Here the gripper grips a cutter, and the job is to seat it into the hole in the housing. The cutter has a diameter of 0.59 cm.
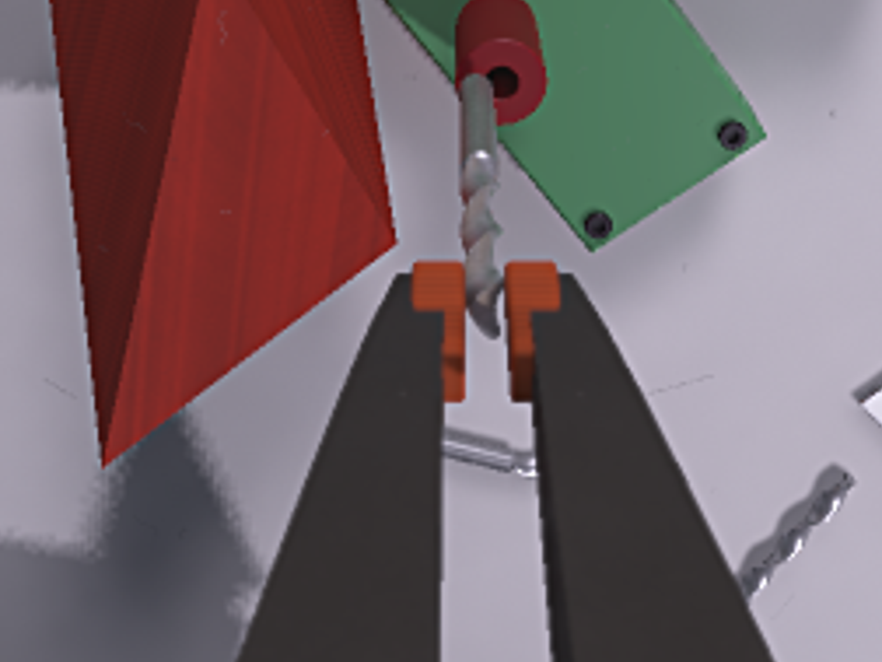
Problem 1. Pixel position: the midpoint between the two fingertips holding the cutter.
(484, 284)

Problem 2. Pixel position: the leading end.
(476, 88)

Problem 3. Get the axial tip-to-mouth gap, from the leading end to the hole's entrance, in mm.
4.1

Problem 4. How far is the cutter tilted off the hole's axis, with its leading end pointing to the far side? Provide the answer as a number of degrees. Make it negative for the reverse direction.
0

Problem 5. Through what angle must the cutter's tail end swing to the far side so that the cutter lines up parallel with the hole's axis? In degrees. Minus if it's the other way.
0

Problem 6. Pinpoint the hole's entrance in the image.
(501, 83)

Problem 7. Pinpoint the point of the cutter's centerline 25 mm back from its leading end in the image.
(478, 143)

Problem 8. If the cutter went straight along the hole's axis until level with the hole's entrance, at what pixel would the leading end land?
(475, 80)

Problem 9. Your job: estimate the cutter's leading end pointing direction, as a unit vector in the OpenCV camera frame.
[0.00, -0.41, 0.91]

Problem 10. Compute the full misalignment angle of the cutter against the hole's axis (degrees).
0
